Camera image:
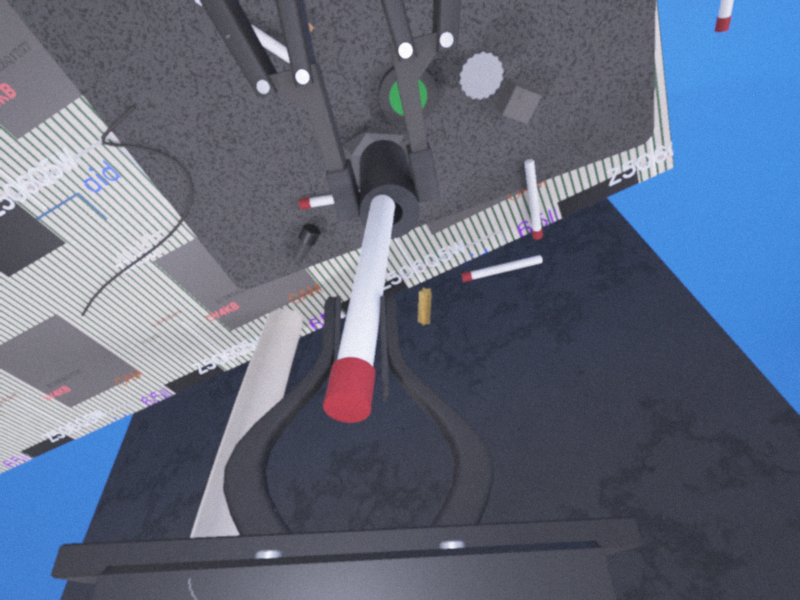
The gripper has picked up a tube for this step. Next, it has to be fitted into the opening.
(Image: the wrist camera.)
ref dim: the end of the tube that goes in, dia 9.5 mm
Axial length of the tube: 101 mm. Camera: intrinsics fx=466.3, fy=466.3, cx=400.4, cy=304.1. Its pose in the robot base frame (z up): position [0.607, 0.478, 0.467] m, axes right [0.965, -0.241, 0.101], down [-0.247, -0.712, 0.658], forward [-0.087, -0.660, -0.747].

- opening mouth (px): (389, 213)
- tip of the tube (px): (382, 204)
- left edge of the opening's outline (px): (376, 214)
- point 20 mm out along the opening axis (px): (392, 237)
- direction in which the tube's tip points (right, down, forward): [0.06, -0.65, 0.76]
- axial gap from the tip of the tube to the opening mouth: 0.2 cm
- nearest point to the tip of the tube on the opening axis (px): (390, 215)
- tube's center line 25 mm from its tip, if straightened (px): (385, 234)
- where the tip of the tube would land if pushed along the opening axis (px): (382, 202)

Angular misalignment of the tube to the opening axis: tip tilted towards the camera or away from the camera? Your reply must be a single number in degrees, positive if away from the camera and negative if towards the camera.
-2.4

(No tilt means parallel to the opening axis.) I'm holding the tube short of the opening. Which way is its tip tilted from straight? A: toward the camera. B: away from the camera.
A

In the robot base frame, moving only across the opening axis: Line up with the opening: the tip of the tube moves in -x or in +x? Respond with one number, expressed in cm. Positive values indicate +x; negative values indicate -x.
0.2

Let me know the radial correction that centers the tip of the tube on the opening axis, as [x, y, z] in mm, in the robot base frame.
[1.5, -5.4, 0.4]

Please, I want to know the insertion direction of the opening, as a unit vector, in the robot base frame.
[0.01, -0.07, -1.00]

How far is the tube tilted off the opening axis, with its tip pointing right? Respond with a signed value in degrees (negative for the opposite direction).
7.6

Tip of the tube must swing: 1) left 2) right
1

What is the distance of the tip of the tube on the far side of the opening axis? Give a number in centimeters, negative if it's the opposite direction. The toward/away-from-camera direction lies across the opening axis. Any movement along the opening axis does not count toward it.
-0.5

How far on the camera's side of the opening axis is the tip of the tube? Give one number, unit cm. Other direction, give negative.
0.5
